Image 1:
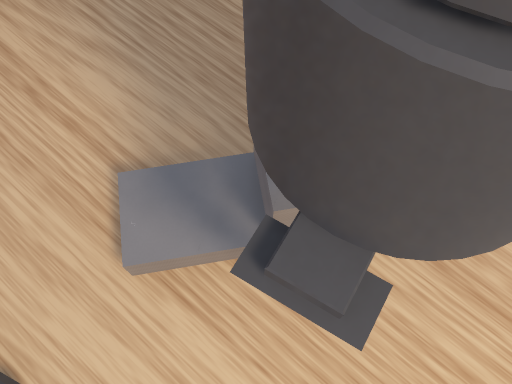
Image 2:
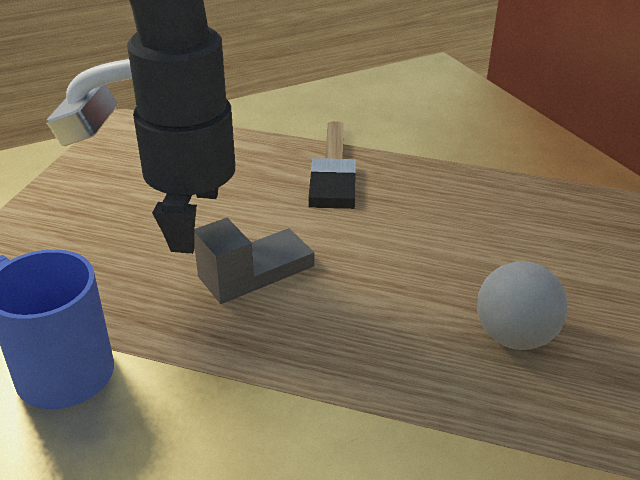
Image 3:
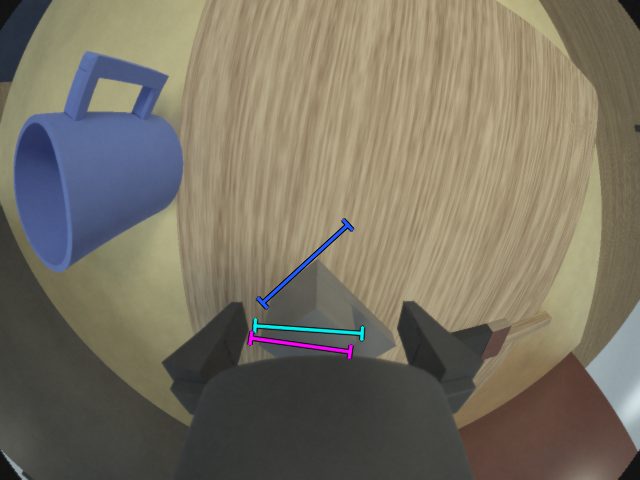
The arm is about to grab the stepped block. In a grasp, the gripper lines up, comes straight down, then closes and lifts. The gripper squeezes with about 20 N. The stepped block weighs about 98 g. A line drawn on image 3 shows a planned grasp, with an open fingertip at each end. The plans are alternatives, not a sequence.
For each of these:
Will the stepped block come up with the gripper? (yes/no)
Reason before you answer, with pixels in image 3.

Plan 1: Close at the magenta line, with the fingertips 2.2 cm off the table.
Open fingertips: (250, 338) and (350, 351)
Way in: clear.
The fingers overlap it by 2.8 cm from their tips.
They only catch its edge, so the first finger pushes it aside.
Answer: no

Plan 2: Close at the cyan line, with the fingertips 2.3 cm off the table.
Open fingertips: (255, 325) and (362, 333)
Way in: clear.
The fingers overlap it by 2.8 cm from their tips.
They meet a corner or a slope.
That's too steep for friction to hold.
Answer: no
